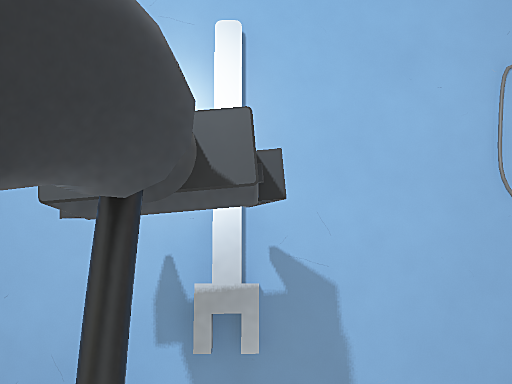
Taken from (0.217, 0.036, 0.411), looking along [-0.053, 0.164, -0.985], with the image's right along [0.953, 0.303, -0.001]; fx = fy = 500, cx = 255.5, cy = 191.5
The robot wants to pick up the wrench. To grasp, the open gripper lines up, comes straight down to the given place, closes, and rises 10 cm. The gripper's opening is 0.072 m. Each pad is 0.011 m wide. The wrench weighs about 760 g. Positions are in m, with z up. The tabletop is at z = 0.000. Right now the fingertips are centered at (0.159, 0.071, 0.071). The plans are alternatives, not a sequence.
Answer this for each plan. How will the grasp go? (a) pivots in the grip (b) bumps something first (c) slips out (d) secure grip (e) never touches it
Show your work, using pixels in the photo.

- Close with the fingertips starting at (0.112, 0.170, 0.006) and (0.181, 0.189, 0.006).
Open fingertips: (186, 89) and (270, 92)
Their height above the table: 0.006 m
Way in: clear.
The fingers overlap it by 0.007 m from their tips.
Width at the pads: 0.022 m
Once gripped, the pads press on it head-on.
Weight: about 760 g
Center of mass: (227, 194), 0.089 m horizontally from the middle of where it's gripped
That's more twist than the pads can resist.
Answer: a

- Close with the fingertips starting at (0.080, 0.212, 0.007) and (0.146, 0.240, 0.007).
Open fingertips: (166, 35) and (249, 28)
Their height above the table: 0.007 m
Way in: clear.
The fingers overlap it by 0.007 m from their tips.
Width at the pads: 0.022 m
Once gripped, the pads press on it head-on.
Weight: about 760 g
Center of mass: (227, 194), 0.146 m horizontally from the middle of where it's gripped
That's more twist than the pads can resist.
Answer: a

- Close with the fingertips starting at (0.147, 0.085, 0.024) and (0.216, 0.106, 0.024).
Open fingertips: (190, 191) and (281, 193)
Their height above the table: 0.024 m
Way in: clear.
Between the pads: nothing. They close 0.011 m short of it.
Answer: e
